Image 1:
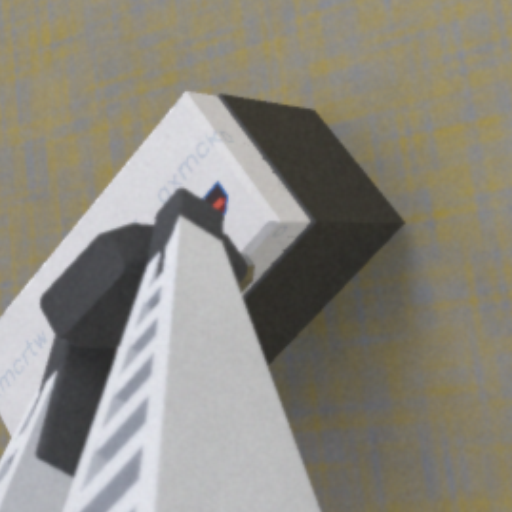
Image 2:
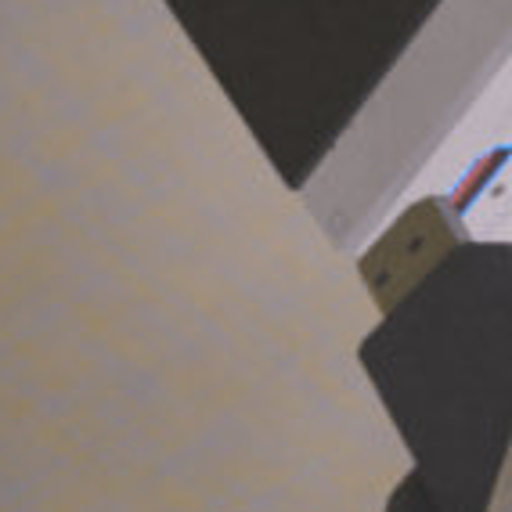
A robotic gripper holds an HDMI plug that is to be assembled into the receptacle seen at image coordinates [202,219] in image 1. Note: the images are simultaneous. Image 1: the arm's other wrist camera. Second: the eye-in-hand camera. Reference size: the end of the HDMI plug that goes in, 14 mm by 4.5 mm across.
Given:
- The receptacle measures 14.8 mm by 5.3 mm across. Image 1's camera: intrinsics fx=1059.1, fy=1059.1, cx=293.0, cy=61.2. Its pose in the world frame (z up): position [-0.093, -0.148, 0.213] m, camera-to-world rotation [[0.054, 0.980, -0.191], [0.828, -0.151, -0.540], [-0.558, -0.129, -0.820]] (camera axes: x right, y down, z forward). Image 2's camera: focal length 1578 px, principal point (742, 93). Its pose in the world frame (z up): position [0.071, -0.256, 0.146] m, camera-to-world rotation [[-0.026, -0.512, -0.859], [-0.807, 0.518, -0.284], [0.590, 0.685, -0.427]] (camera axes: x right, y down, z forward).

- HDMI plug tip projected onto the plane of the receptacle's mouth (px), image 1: (252, 287)
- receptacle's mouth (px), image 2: (468, 188)
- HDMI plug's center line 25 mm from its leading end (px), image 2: (500, 414)
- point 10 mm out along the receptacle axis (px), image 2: (511, 247)
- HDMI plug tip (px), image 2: (395, 232)
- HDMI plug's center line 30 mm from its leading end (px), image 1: (122, 286)
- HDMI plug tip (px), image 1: (229, 289)

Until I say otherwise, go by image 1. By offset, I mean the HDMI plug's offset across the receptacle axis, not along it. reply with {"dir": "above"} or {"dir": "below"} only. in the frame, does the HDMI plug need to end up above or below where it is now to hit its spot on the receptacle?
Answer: {"dir": "above"}

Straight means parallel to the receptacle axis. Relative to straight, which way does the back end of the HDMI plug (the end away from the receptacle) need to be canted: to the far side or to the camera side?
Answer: Far side

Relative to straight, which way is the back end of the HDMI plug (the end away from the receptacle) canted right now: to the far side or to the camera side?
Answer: Camera side
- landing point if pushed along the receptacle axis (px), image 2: (365, 188)
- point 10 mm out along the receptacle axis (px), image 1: (168, 219)

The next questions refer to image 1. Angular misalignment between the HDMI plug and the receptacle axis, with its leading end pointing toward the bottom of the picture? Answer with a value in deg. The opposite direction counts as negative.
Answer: +4

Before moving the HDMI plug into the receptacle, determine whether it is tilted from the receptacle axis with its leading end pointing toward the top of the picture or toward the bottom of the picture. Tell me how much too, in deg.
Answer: down, 4 degrees

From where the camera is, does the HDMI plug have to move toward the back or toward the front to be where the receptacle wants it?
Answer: back

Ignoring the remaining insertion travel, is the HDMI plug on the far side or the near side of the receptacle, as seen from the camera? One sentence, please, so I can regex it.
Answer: It is on the near side.

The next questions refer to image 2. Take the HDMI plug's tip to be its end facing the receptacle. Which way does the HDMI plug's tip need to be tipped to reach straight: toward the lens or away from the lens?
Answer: Away from the lens, by 3°.

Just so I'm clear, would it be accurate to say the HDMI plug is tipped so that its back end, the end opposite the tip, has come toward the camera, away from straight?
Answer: No

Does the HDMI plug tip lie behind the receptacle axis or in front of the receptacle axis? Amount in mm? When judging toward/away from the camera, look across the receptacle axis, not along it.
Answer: in front, 14.4 mm
